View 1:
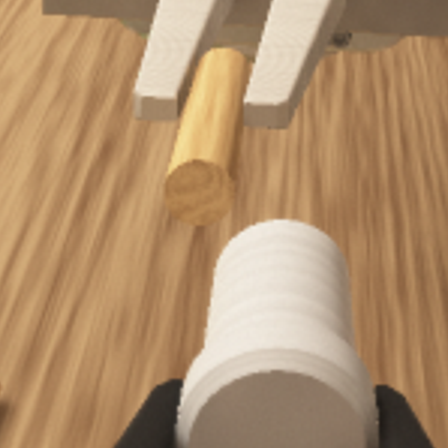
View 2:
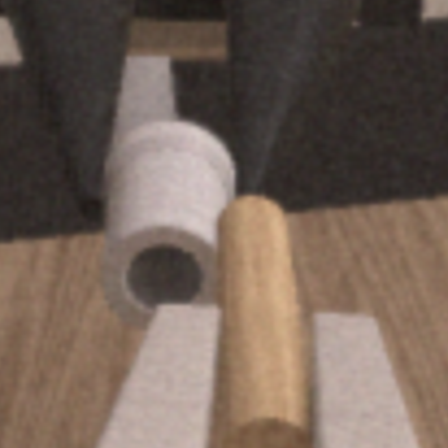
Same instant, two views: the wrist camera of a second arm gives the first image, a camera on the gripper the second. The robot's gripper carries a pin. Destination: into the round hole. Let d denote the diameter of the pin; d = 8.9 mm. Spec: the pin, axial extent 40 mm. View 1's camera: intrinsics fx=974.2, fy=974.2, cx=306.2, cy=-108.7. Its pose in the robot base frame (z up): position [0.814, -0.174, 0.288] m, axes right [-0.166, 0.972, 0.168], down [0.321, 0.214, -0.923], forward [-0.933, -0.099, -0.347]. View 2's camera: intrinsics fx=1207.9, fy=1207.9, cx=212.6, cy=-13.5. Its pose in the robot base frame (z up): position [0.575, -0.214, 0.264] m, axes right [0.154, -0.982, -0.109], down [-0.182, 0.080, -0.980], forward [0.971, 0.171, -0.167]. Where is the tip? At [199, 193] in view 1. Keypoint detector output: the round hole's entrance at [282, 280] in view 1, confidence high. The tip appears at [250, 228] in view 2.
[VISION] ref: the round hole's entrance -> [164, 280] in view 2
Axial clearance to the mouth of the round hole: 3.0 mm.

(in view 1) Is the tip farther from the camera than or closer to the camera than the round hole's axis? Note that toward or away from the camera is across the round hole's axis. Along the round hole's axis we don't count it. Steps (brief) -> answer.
View 1: tip at [199, 193], round hole at [282, 280]
View 2: tip at [250, 228], round hole at [164, 280]
Let g be the gap along the axis, d the offset away from view 1's camera, and s the offset to the right in view 1
s ≈ -11.3 mm
In view 1 it looks 9.8 mm out along the axis: 0.54 g - 0.84 d - 0.07 s = 9.8
In view 2 it looks -6.7 mm out along the axis: 0.55 g + 0.83 d + 0.09 s = -6.7
Solving: g = 3.0 mm, d = -8.8 mm
=> closer
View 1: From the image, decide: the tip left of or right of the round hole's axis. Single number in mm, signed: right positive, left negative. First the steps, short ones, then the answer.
Tip at [199, 193], round hole at [282, 280]
Gap along the axis ≈ 3.0 mm
Pushed straight in, it lands at [196, 205]
Its miss has a component of 93.1 px left
Scale that way ≈ 8.22 px/mm
Offset = 93.1 / 8.22 = 11.3 mm
=> -11.3
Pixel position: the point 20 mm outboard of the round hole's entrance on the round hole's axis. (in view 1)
[284, 199]
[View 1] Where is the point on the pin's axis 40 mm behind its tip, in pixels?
[223, 73]
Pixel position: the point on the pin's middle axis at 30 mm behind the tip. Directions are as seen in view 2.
[262, 385]
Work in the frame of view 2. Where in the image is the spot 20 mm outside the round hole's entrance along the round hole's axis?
[159, 380]
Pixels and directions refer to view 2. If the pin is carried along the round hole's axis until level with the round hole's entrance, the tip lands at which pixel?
[249, 215]
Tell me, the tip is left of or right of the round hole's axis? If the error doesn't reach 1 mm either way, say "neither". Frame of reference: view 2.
right
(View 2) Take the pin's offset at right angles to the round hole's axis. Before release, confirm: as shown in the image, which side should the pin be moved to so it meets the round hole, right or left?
Left
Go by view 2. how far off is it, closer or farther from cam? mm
closer, 9.3 mm
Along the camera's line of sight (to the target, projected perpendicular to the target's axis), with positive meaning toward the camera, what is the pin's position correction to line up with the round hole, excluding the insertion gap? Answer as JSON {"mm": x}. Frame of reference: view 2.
{"mm": -9.3}
